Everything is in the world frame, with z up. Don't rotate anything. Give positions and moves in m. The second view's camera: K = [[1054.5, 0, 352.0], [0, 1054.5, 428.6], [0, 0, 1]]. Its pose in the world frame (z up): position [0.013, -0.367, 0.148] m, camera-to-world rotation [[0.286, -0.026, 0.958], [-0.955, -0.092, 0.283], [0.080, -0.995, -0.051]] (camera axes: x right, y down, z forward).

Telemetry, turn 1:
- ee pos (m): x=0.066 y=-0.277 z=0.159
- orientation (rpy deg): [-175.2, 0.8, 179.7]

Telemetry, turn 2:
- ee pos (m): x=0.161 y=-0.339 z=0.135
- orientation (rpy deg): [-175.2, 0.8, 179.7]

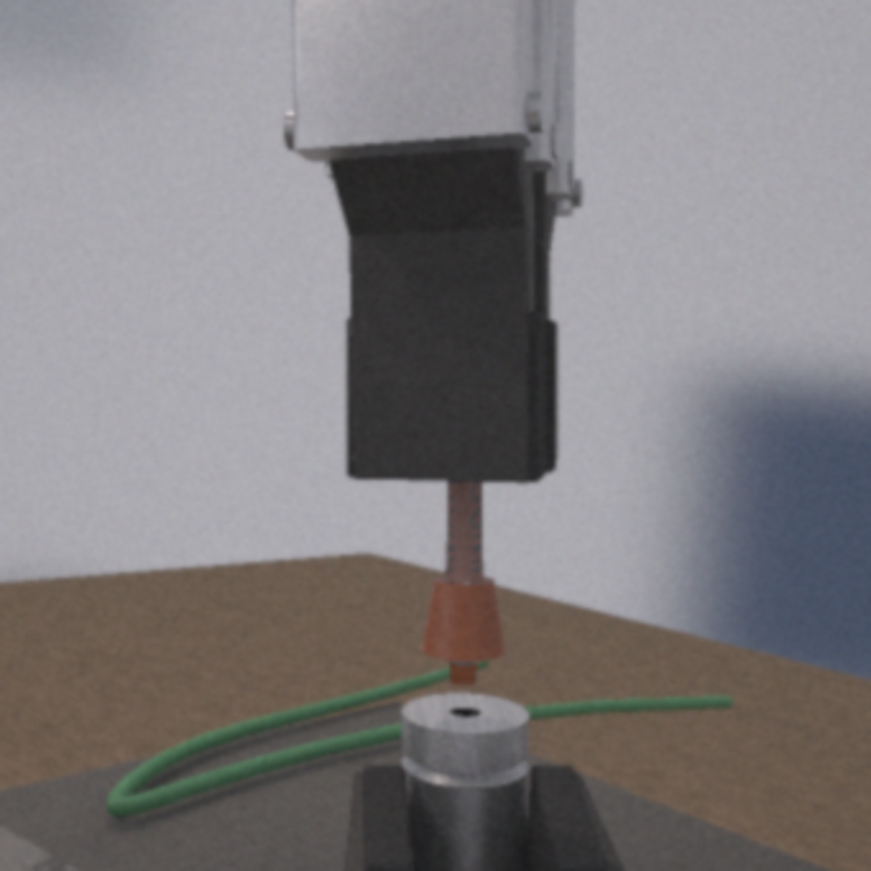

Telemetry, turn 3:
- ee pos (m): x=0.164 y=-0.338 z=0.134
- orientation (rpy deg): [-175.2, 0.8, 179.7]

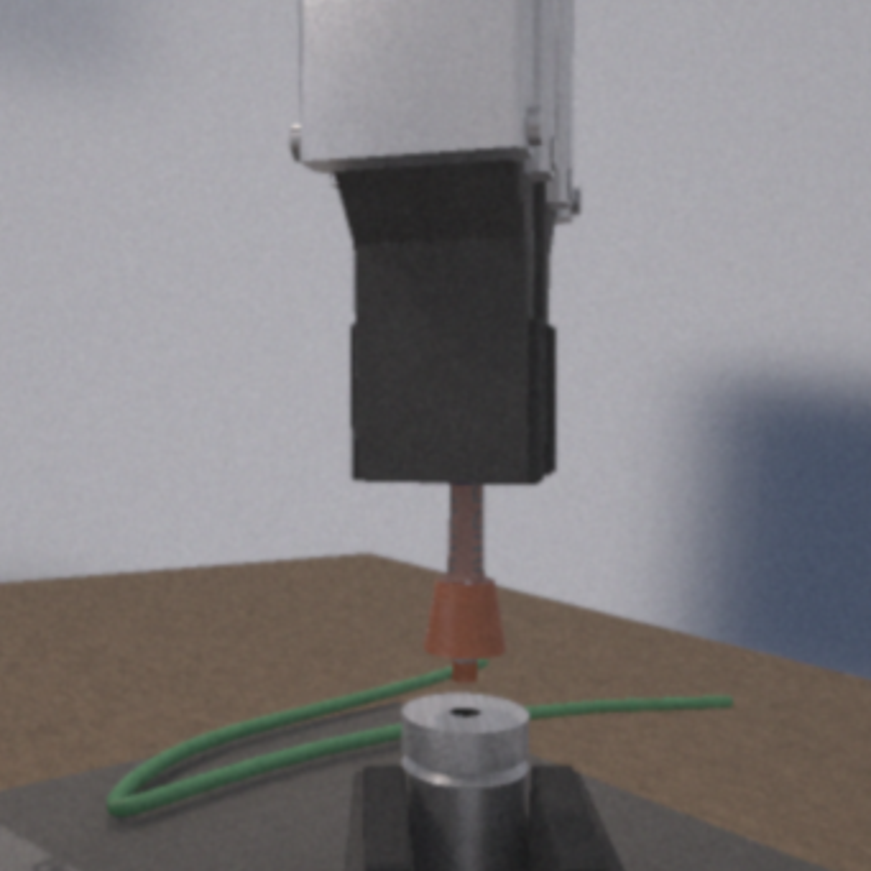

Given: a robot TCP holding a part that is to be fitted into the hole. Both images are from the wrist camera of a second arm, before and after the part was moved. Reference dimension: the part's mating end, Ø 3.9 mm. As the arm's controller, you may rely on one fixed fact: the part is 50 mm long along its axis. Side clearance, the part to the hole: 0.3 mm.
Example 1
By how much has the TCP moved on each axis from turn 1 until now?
x=0.098 y=-0.061 z=-0.025
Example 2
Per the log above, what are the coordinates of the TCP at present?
x=0.164 y=-0.338 z=0.134
